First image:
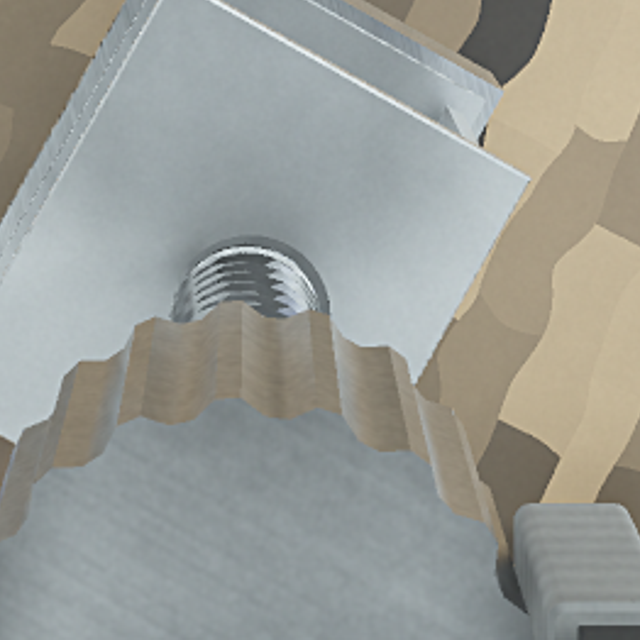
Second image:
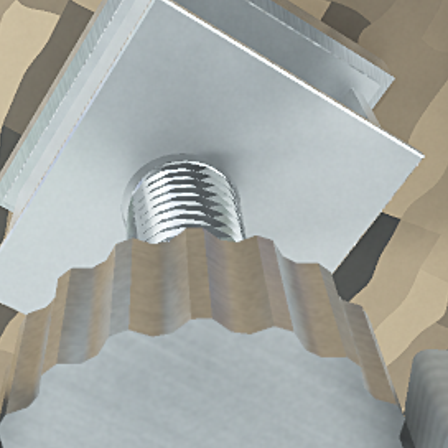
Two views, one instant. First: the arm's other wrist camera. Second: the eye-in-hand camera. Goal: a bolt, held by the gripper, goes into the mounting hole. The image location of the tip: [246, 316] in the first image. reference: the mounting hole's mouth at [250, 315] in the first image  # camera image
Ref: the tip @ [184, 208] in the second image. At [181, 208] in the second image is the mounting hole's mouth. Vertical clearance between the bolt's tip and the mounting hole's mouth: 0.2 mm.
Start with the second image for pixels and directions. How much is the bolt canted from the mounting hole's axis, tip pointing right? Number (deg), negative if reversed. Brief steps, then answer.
Tip at [184, 208]
50 mm back along its center line: [194, 378]
If it were straight, that would be at [193, 378]
The difference has a component of 1.0 px right
At about 7.68 px/mm, that's 1.0 / 7.68 = 0.1 mm
Its back end leans asin(0.1 / 50) = 0° that way
Final answer: 0

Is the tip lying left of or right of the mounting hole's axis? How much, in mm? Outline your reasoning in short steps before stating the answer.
Tip at [184, 208], mounting hole at [181, 208]
Gap along the axis ≈ 0.2 mm
Pushed straight in, it lands at [184, 208]
Its miss has a component of 3.0 px right
Scale that way ≈ 5.7 px/mm
Offset = 3.0 / 5.7 = 0.5 mm
Final answer: 0.5 mm right
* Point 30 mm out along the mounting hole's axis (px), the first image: [250, 428]
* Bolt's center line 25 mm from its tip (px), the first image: [245, 408]
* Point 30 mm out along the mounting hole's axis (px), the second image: [185, 297]
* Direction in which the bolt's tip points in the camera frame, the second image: [-0.03, -0.44, 0.90]
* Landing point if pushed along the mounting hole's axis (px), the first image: [246, 316]
